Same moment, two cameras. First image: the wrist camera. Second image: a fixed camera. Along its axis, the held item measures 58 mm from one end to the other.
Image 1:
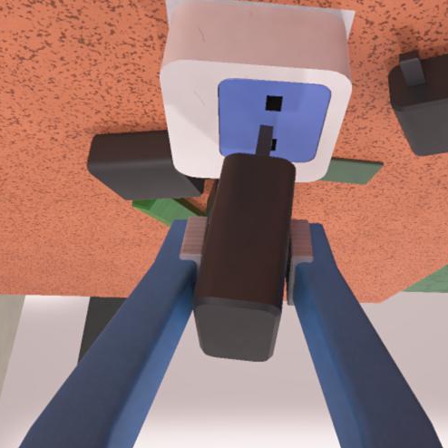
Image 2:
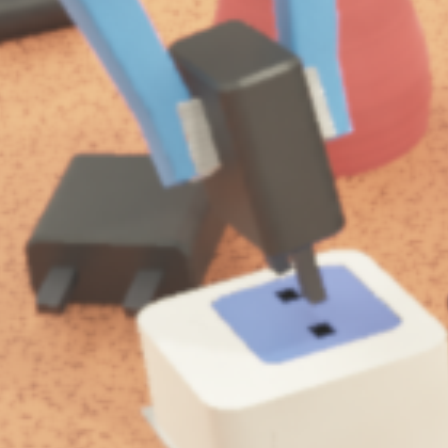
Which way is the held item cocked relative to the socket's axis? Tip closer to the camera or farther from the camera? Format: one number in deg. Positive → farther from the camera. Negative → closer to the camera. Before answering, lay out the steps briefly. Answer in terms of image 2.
If it were straight, the held item would be seen about 65° from end-on
It's seen about 67° from end-on
Its back end leans 67 - 65 = 2° farther from the camera, so its tip points closer to the camera
Answer: -2
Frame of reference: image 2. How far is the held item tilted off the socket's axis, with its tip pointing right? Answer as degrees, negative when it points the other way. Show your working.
Tip at (298, 285)
50 mm back along its center line: (239, 82)
If it were straight, that would be at (265, 79)
The difference has a component of 25.7 px left
At about 4.59 px/mm, that's 25.7 / 4.59 = 5.6 mm
Its back end leans asin(5.6 / 50) = 6° that way, so its tip points right
Answer: 6
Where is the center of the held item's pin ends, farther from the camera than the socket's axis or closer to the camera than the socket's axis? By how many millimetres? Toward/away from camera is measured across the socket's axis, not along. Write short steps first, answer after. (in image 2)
Image 2: tip at (298, 285), socket at (305, 312)
Image 1: tip at (264, 153), socket at (271, 125)
Let g be the gap along the axis, d the offset away from image 2's camera, and s the offset to the right in image 2
s ≈ -0.6 mm
In image 2 it looks 6.2 mm out along the axis: 0.9 g + 0.43 d = 6.2
In image 1 it looks 9.0 mm out along the axis: 0.79 g - 0.57 d + 0.21 s = 9.0
Solving: g = 8.7 mm, d = -3.9 mm
Answer: Closer, 3.9 mm
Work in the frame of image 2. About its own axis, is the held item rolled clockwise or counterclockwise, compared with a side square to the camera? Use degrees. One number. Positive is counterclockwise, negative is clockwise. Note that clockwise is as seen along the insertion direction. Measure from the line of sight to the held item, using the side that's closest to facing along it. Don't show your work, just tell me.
15
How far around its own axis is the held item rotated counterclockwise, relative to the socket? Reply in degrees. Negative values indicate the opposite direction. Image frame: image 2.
1
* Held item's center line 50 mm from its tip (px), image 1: (240, 305)
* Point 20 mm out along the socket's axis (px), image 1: (270, 177)
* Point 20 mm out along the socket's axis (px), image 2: (292, 232)
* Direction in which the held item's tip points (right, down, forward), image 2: [0.24, 0.92, 0.32]
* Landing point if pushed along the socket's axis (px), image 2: (303, 320)
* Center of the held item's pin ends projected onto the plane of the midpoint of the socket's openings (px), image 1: (265, 131)
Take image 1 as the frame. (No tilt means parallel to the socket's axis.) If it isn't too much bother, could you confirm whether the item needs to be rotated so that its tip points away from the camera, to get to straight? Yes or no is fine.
No
